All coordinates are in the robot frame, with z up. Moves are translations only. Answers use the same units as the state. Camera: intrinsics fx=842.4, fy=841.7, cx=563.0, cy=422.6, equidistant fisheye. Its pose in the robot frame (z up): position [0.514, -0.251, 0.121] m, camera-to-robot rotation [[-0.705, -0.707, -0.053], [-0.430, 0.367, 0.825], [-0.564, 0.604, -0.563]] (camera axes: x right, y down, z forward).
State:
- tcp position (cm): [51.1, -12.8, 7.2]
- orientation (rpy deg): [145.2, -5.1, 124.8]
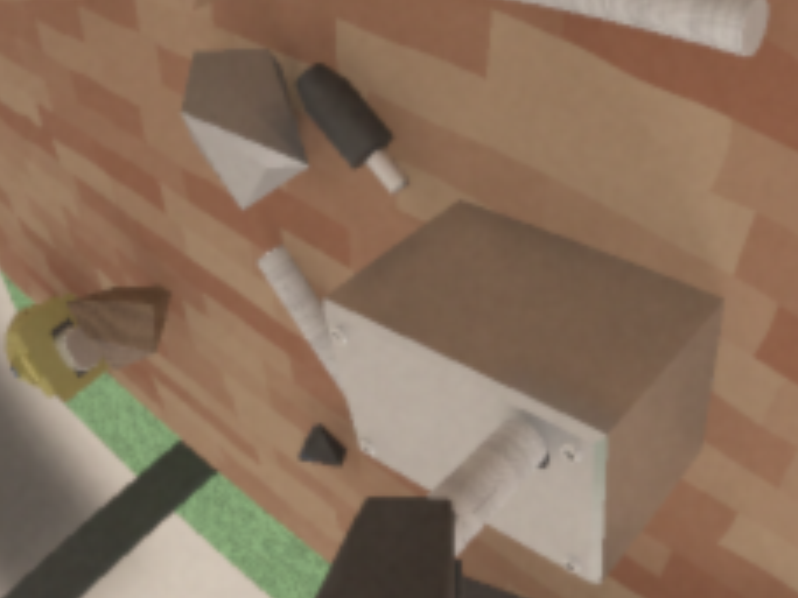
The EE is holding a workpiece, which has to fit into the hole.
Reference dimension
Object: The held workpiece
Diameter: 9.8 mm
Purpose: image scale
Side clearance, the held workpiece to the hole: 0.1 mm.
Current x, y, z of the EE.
[51.1, -12.8, 7.2]
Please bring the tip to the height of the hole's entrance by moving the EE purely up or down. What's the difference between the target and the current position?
[0.0, 0.0, -0.1]
